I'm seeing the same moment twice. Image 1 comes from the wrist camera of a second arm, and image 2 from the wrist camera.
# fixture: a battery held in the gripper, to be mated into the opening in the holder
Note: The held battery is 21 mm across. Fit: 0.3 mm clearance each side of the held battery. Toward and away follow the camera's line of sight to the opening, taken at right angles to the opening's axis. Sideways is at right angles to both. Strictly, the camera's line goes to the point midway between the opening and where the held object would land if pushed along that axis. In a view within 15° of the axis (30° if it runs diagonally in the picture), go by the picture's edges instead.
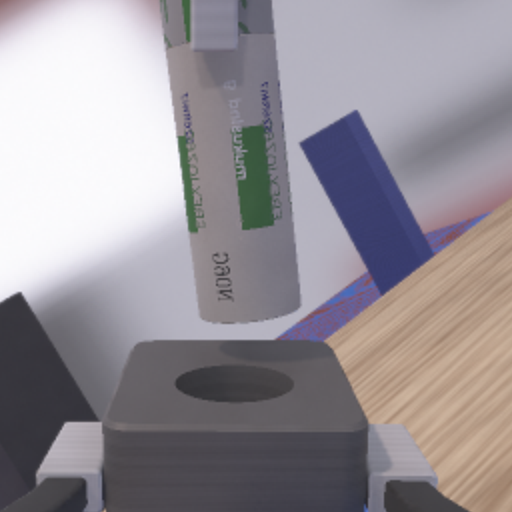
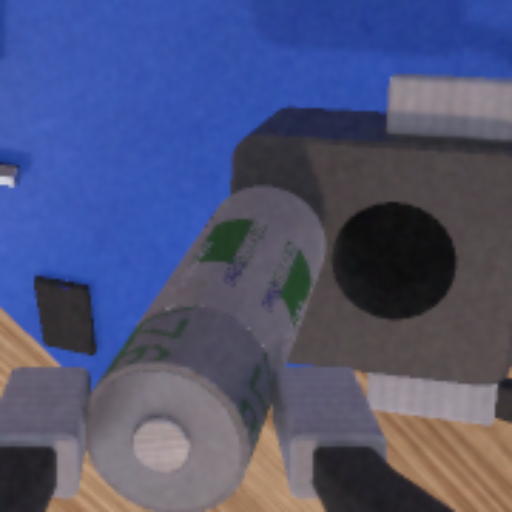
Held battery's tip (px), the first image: (250, 311)
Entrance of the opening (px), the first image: (234, 382)
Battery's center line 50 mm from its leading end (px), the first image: (221, 58)
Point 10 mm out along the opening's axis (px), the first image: (234, 329)
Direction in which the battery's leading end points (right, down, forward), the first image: [0.13, 0.97, 0.22]
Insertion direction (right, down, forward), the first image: [0.02, 0.97, 0.24]
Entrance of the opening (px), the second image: (393, 261)
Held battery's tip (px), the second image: (266, 242)
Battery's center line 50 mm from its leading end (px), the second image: (201, 368)
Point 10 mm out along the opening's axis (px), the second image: (389, 276)
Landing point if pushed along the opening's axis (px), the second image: (273, 231)
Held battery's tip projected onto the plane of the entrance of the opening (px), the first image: (250, 349)
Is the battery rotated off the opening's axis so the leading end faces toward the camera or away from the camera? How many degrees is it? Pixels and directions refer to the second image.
Toward, 6°
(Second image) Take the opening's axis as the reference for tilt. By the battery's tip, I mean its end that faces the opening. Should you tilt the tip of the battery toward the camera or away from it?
away
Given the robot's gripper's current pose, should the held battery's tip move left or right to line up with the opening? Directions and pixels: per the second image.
Right
